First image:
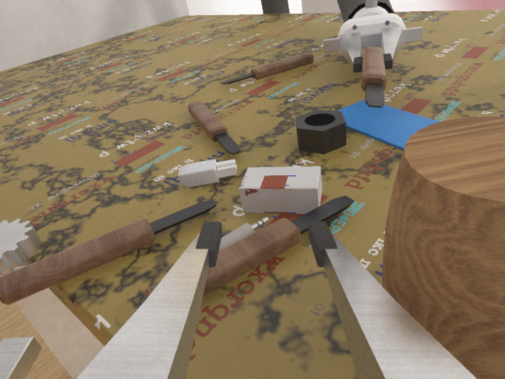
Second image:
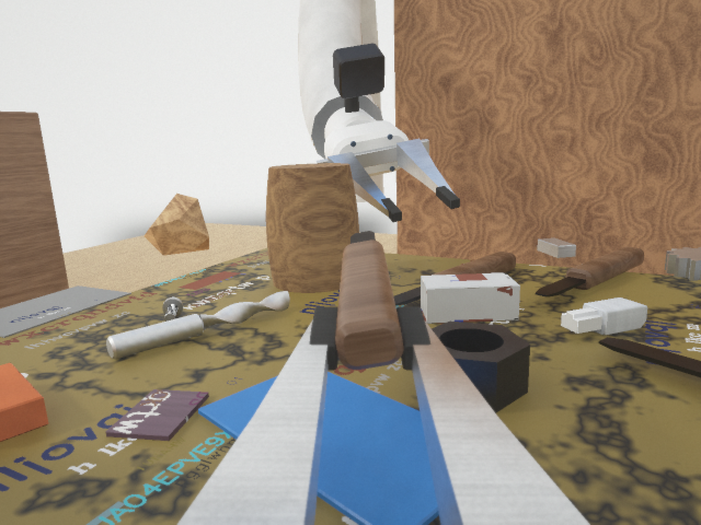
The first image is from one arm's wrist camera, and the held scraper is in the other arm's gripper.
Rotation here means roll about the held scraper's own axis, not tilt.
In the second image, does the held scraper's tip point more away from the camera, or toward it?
away

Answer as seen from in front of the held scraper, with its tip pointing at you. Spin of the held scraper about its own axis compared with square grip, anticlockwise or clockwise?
clockwise

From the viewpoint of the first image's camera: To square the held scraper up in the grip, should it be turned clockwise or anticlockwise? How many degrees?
anticlockwise, 10.2 degrees

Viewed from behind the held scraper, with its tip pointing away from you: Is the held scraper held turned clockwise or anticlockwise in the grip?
anticlockwise
